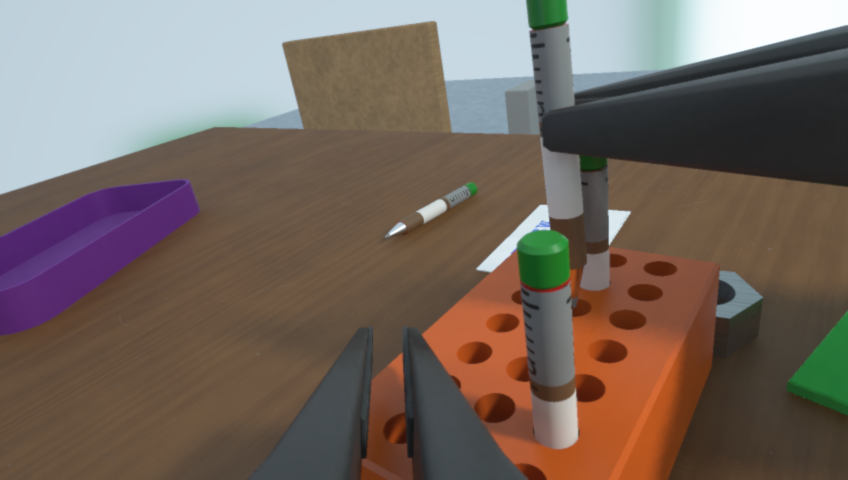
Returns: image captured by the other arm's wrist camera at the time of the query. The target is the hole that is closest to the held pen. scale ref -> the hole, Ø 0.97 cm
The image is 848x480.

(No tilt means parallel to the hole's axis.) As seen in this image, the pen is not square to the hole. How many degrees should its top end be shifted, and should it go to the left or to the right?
2 degrees, to the right

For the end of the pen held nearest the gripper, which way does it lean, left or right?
left

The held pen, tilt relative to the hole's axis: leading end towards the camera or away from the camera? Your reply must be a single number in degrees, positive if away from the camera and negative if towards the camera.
-1

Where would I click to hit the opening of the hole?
(574, 307)

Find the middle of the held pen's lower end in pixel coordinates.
(574, 306)

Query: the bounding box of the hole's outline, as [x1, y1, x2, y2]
[557, 298, 591, 316]

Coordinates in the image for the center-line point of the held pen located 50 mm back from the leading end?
(559, 140)

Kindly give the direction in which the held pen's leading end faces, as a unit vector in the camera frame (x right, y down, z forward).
[0.19, 0.90, 0.39]

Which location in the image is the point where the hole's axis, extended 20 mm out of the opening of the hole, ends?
(571, 246)

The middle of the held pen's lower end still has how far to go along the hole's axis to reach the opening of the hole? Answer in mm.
0.2 mm

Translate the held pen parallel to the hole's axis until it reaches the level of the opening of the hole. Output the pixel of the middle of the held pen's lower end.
(574, 307)
